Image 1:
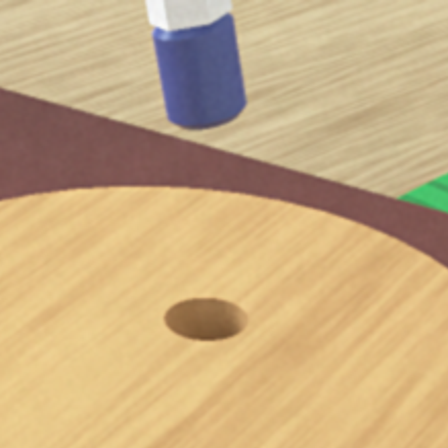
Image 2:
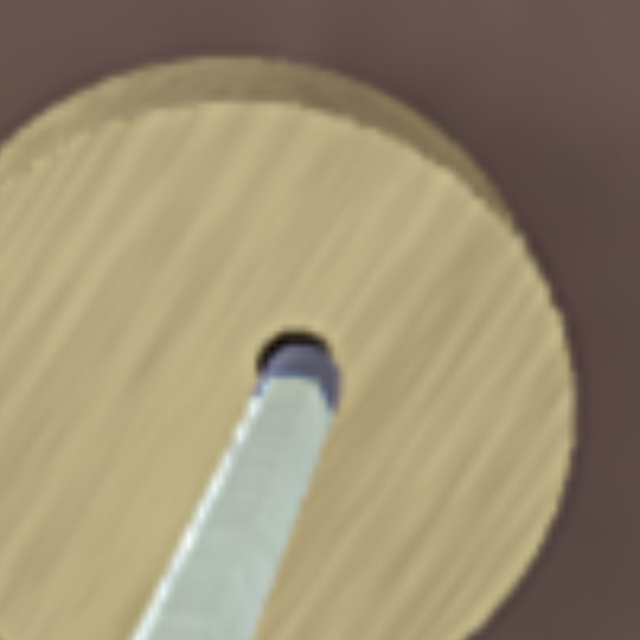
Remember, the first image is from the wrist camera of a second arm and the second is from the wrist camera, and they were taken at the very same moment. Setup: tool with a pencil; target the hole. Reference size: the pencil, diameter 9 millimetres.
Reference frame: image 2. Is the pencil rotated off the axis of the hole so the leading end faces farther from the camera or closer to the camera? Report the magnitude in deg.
7.3° farther

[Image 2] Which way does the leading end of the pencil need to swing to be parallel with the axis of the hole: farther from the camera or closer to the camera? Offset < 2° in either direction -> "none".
Closer

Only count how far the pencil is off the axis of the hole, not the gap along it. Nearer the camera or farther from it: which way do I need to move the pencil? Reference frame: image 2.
Farther from it.

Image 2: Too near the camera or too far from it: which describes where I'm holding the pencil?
Too near the camera.
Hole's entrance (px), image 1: x=206, y=318
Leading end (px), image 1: x=208, y=118
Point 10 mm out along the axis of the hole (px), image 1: x=208, y=241
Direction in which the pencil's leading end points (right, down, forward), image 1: [0.21, 0.84, 0.50]
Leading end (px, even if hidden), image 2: x=304, y=381
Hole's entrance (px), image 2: x=295, y=365
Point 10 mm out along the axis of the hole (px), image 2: x=300, y=397
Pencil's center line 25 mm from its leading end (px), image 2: x=272, y=454
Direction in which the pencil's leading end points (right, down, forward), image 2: [0.09, -0.21, 0.97]
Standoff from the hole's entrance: 21.4 mm
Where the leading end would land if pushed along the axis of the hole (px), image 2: x=293, y=312
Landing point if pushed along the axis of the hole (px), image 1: x=202, y=288
